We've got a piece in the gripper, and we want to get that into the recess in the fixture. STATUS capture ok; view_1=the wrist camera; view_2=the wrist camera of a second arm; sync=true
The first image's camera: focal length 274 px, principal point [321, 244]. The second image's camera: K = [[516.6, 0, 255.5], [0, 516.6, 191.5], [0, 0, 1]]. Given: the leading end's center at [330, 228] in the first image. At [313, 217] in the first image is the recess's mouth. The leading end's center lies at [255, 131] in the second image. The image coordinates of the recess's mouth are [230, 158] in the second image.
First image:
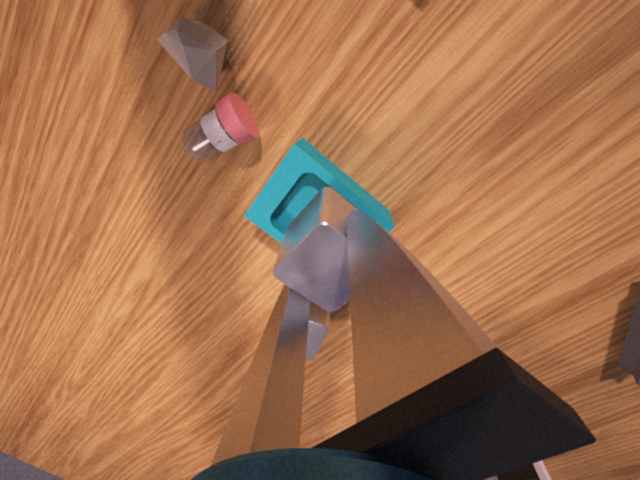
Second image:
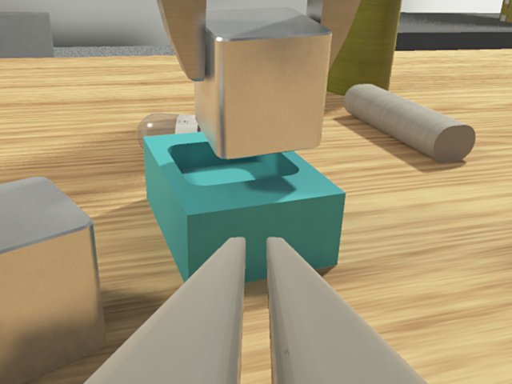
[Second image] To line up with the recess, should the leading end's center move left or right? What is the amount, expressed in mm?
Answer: 10.7 mm left
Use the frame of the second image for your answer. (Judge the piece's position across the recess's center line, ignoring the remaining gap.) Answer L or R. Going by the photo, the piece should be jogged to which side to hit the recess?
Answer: L
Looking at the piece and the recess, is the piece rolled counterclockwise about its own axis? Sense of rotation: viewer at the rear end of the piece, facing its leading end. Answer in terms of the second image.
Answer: No
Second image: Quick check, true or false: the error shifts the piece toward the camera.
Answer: True
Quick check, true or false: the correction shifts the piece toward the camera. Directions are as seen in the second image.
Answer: False
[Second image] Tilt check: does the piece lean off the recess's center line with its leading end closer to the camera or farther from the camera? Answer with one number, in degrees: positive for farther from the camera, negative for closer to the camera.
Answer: 6
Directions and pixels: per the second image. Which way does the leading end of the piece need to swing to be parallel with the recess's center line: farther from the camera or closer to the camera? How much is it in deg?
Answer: 6° closer
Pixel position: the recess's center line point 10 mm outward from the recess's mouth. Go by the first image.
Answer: [312, 223]
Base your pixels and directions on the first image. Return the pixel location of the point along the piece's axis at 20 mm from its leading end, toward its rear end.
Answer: [329, 244]
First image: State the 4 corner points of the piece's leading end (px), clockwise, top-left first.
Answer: [326, 184], [376, 226], [333, 265], [284, 230]
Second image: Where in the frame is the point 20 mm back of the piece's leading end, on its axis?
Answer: [256, 87]
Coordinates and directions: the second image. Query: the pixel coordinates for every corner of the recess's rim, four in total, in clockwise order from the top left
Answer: [163, 145], [261, 136], [305, 173], [190, 187]
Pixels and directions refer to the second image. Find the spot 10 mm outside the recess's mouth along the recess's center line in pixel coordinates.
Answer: [231, 138]
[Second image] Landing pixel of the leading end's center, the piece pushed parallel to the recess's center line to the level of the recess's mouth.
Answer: [254, 165]
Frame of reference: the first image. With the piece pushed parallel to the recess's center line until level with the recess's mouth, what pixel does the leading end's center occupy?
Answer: [331, 219]
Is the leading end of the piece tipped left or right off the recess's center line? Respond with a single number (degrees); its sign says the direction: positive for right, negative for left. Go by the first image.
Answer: -4
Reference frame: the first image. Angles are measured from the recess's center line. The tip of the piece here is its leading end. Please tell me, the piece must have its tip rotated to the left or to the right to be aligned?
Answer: To the right.
